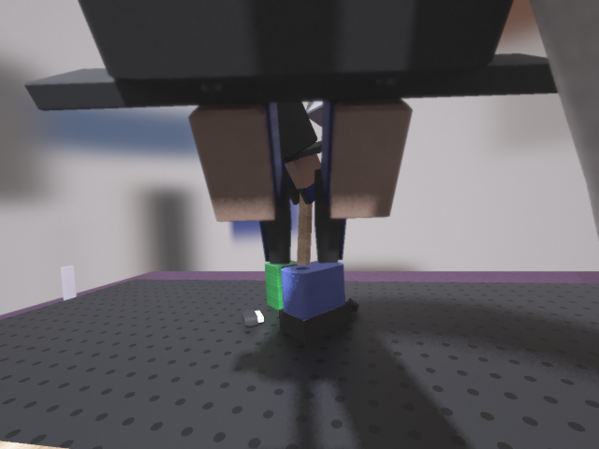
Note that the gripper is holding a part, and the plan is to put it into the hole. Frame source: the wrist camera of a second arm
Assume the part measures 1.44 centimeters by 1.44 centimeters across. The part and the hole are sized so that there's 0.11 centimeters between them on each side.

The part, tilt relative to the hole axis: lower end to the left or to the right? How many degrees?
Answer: 5° left
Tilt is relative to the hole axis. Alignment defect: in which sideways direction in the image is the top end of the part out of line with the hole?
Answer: Right
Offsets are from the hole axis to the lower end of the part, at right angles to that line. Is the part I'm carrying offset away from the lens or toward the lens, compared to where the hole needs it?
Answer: It's offset toward the lens.
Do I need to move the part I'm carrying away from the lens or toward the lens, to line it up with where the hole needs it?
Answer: I need to move it away from the lens.
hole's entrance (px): x=302, y=268
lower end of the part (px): x=303, y=264
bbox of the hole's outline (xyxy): [296, 267, 309, 270]
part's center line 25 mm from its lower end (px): x=304, y=242
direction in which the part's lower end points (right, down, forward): [-0.04, 1.00, -0.05]
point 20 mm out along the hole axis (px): x=301, y=252
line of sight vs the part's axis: 84°
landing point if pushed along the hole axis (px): x=304, y=275
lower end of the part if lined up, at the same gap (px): x=302, y=259
